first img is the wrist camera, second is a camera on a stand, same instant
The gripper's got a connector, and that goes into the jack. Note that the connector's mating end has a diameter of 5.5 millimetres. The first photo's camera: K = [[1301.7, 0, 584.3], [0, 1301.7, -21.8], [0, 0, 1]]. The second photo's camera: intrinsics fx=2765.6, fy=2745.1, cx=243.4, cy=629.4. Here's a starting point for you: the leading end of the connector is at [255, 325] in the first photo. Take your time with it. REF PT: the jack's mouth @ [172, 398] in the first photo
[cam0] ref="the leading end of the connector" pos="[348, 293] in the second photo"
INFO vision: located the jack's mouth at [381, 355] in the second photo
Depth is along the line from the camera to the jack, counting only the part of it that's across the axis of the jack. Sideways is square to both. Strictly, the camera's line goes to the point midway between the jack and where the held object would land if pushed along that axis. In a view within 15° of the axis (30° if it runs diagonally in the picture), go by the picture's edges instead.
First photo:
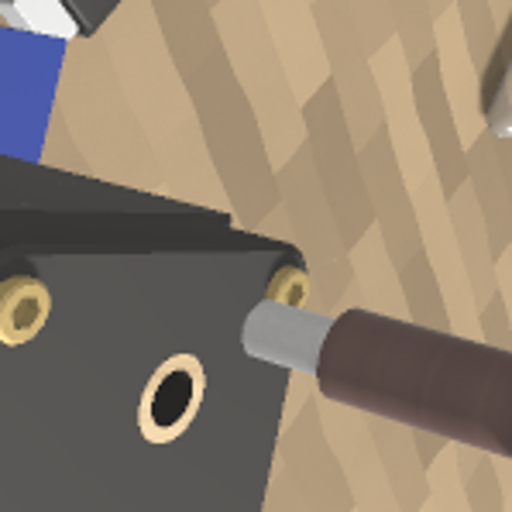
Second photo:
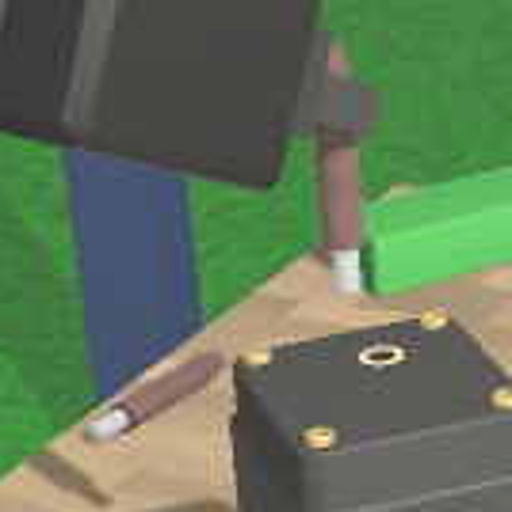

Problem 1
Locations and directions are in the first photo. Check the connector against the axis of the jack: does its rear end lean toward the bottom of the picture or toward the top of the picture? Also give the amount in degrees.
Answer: 0 deg
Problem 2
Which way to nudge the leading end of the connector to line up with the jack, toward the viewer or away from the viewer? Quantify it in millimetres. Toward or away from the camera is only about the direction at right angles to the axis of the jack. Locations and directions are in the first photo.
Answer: away, 5.6 mm
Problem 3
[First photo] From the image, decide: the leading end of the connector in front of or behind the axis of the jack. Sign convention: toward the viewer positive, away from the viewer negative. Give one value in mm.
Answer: 5.6
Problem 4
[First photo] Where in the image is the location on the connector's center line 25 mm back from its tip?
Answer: [471, 392]
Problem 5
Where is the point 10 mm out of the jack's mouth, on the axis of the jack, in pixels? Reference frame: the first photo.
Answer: [247, 424]
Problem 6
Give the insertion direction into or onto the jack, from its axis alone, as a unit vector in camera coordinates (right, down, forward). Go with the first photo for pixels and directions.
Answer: [-0.89, -0.12, 0.44]
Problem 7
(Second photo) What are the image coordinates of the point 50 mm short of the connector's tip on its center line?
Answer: [328, 57]
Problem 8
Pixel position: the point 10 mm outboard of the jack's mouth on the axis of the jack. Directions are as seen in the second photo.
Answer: [377, 310]
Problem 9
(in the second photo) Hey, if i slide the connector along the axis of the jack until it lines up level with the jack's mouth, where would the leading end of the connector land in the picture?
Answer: [352, 340]
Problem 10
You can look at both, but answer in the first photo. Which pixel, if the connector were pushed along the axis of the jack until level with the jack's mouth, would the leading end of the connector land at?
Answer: [174, 300]
